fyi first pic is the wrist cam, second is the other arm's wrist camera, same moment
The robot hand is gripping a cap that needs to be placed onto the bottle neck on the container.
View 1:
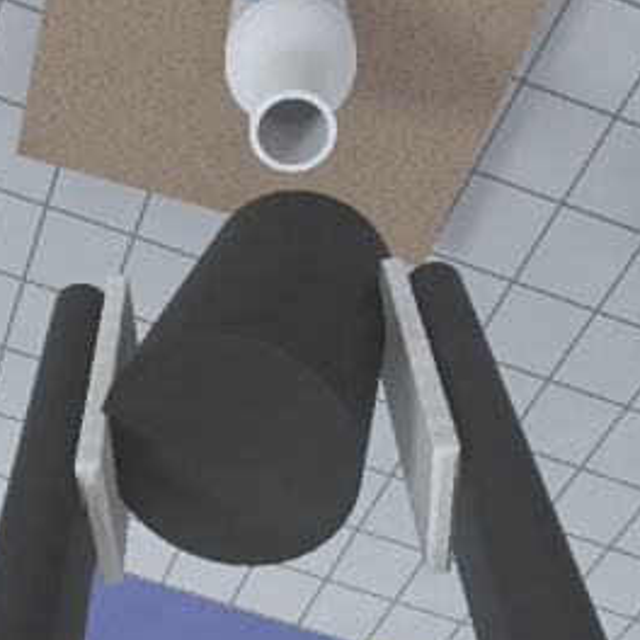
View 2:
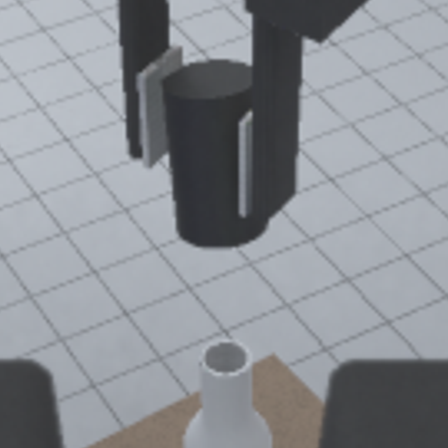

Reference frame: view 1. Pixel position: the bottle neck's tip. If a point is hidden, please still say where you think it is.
(292, 132)
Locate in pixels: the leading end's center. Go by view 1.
(299, 279)
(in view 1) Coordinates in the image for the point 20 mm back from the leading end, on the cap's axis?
(258, 377)
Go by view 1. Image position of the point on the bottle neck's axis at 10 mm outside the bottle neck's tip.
(294, 163)
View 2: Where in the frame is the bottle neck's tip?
(225, 357)
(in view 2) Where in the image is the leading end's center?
(222, 227)
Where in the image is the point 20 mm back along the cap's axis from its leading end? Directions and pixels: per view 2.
(214, 133)
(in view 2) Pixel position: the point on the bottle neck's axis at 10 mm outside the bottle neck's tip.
(225, 324)
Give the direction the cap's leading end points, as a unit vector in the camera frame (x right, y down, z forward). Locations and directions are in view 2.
[0.08, 0.83, 0.55]
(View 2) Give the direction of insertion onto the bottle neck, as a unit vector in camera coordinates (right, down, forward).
[0.04, 0.69, 0.72]
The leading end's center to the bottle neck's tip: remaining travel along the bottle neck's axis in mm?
37 mm
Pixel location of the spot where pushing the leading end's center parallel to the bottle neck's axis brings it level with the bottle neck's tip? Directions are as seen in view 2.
(225, 358)
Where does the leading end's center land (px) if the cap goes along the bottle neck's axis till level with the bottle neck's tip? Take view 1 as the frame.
(293, 133)
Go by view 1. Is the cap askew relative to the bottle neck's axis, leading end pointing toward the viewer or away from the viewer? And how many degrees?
Away, 8°
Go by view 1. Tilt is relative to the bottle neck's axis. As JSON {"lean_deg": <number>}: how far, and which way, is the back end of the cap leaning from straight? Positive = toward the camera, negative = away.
{"lean_deg": 8}
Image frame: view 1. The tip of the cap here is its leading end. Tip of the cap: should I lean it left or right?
Left.
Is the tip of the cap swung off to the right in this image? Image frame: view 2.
Yes.
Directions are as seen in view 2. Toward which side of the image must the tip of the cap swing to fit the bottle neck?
Left
